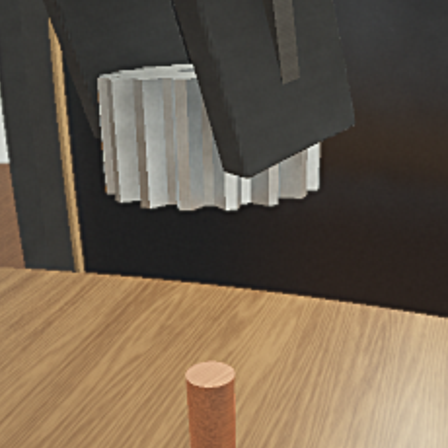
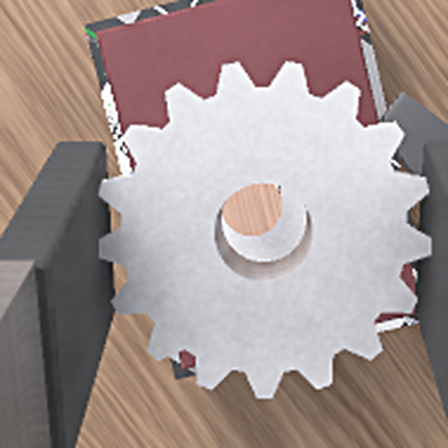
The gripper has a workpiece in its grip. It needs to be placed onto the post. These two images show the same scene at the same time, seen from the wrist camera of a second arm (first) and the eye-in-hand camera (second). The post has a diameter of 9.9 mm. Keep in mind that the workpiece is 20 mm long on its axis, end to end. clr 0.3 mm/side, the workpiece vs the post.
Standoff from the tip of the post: 39.8 mm
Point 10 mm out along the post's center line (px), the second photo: (250, 209)
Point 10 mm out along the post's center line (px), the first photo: (208, 329)
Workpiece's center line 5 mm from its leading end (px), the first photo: (212, 153)
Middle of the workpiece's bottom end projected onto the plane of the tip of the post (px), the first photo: (218, 377)
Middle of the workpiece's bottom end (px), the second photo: (264, 219)
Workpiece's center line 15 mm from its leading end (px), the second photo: (263, 229)
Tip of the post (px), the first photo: (210, 374)
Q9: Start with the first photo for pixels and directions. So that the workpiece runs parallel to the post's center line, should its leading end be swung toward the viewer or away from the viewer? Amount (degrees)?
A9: 0 degrees
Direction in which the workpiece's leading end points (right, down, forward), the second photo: [0.03, -0.13, 0.99]
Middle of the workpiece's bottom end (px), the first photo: (212, 181)
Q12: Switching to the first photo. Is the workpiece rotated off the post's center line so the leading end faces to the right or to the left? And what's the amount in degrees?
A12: 0 degrees
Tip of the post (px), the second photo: (251, 205)
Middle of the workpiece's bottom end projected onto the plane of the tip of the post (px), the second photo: (264, 201)
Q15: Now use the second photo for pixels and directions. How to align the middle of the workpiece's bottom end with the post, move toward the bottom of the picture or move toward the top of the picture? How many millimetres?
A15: Down, 0.7 mm
